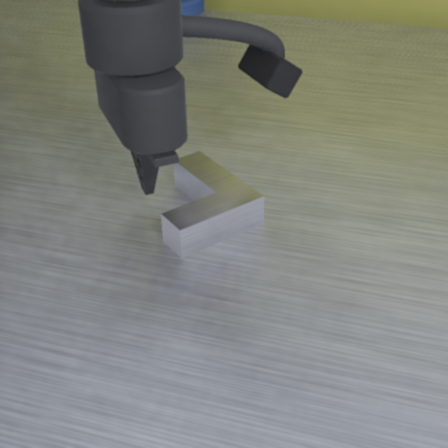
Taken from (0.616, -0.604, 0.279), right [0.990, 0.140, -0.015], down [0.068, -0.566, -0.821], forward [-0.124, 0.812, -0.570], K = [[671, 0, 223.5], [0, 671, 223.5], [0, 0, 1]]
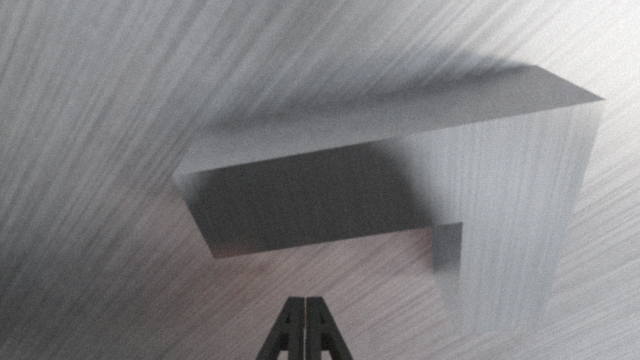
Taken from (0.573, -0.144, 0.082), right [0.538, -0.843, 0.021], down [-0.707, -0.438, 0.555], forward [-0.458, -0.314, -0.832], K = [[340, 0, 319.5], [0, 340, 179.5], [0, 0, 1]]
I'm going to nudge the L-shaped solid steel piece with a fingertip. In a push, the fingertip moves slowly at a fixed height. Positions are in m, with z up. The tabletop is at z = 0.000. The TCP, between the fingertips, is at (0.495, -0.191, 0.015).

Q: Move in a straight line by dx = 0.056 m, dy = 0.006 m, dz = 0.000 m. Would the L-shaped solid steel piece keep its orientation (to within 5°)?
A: No

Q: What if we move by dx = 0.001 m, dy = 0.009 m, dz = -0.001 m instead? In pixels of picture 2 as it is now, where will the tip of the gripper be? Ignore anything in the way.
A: (280, 290)

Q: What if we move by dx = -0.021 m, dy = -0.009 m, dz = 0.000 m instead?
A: (295, 343)

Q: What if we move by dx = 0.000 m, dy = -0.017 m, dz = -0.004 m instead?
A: (348, 308)

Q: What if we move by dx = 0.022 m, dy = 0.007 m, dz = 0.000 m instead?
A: (325, 252)
